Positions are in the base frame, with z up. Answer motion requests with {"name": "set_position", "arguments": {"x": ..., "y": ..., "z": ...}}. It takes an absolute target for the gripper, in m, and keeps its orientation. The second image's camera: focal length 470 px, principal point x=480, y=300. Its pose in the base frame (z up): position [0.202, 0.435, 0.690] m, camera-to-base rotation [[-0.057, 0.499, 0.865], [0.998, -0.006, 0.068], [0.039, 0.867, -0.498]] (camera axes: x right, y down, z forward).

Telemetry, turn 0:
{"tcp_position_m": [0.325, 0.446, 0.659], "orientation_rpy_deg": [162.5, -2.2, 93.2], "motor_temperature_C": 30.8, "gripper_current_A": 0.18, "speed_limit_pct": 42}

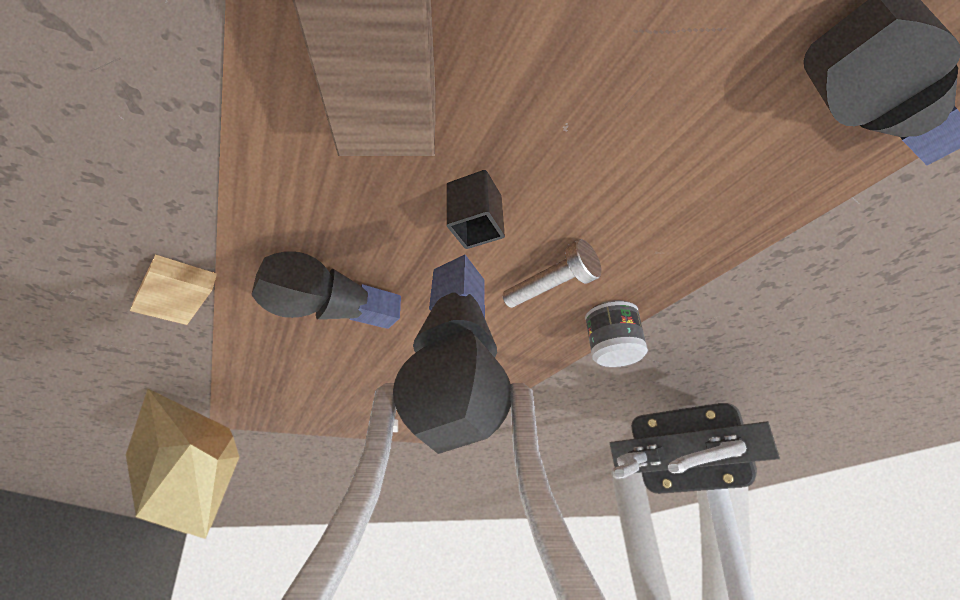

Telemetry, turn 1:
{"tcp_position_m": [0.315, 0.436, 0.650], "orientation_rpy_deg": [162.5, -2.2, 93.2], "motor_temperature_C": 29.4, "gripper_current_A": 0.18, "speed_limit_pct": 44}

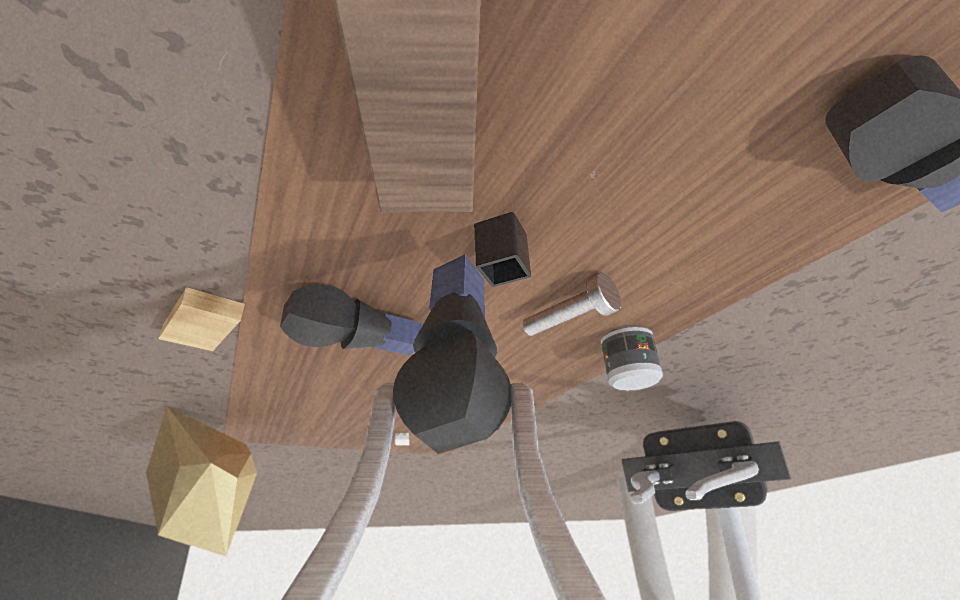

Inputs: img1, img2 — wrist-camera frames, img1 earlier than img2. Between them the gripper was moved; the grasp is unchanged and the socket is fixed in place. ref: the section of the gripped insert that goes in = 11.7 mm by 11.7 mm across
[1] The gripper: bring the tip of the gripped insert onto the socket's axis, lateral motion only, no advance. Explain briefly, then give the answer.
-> Now at [0.315, 0.436, 0.650]
Move by [0.005, 0.015, 0.000]
x: 0.315 + 0.005 = 0.320
y: 0.436 + 0.015 = 0.451
z: 0.650 + 0.000 = 0.650
Answer: {"name": "set_position", "arguments": {"x": 0.320, "y": 0.451, "z": 0.650}}
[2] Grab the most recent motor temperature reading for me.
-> 29.4 C
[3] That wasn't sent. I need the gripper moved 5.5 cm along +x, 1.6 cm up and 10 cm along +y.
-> {"name": "set_position", "arguments": {"x": 0.370, "y": 0.536, "z": 0.666}}
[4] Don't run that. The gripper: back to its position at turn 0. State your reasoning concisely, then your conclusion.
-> Now at [0.315, 0.436, 0.650]
Move by [0.010, 0.010, 0.009]
x: 0.315 + 0.010 = 0.325
y: 0.436 + 0.010 = 0.446
z: 0.650 + 0.009 = 0.659
Answer: {"name": "set_position", "arguments": {"x": 0.325, "y": 0.446, "z": 0.659}}
